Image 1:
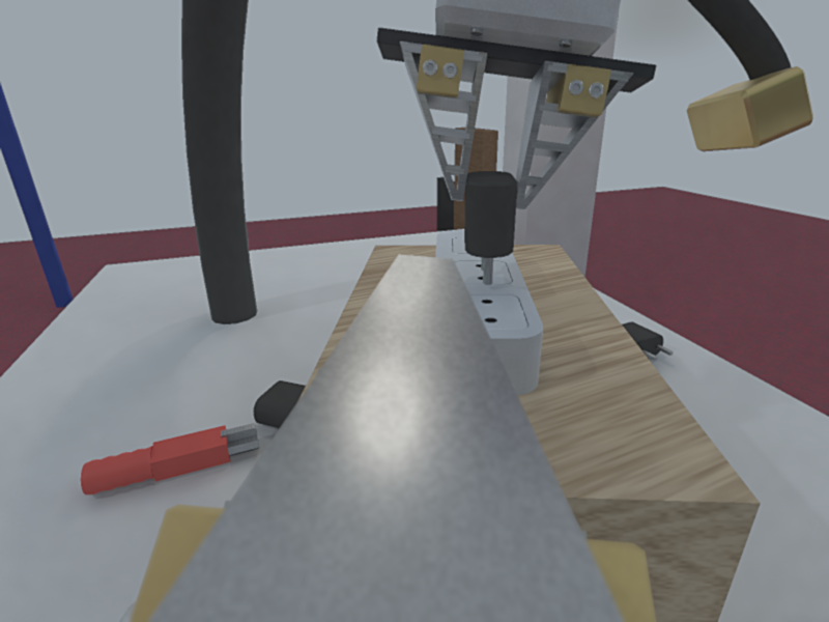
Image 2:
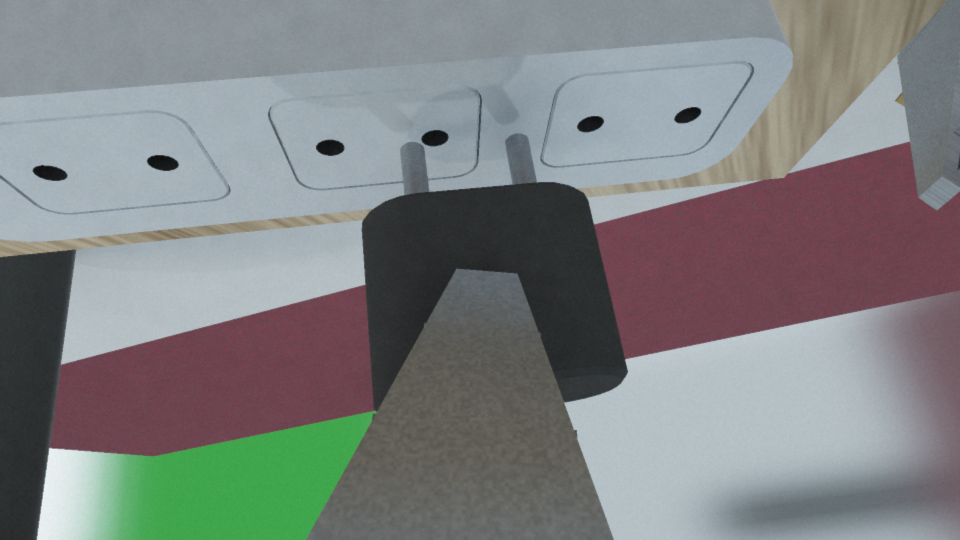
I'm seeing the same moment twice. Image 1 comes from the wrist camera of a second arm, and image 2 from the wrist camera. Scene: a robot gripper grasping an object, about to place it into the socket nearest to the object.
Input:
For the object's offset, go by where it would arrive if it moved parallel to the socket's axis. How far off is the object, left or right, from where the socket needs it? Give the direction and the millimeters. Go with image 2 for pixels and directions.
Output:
14.7 mm right
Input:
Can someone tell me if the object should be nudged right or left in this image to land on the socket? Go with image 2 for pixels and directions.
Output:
It should be nudged left.
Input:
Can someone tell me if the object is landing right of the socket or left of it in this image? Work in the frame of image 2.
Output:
It's landing right of it.
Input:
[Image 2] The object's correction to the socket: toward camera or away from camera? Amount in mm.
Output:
Away from camera, 1.2 mm.
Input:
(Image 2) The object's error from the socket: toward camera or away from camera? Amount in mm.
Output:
Toward camera, 1.2 mm.
